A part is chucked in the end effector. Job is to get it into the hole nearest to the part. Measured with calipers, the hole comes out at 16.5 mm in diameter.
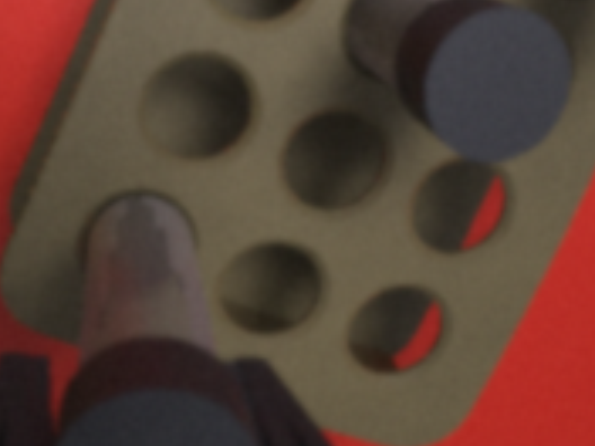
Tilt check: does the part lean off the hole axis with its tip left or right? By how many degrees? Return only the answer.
2° right
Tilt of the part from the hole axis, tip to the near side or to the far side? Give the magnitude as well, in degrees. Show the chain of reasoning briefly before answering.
If it were straight, the part would be seen about 22° from end-on
It's seen about 17° from end-on
Its back end leans 22 - 17 = 5° to the near side, so its tip points to the far side
=> 5° to the far side
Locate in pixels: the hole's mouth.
[137, 245]
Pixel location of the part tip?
[140, 243]
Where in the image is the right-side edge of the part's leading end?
[185, 235]
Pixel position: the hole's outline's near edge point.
[129, 196]
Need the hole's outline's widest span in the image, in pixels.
106
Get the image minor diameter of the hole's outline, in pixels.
96
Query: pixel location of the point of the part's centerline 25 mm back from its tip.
[143, 297]
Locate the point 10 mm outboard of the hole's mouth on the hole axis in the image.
[141, 269]
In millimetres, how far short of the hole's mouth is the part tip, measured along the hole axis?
1.6 mm
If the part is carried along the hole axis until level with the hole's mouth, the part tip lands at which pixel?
[139, 239]
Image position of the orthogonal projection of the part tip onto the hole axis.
[138, 249]
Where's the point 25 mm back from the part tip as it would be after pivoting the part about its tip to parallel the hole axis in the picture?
[151, 310]
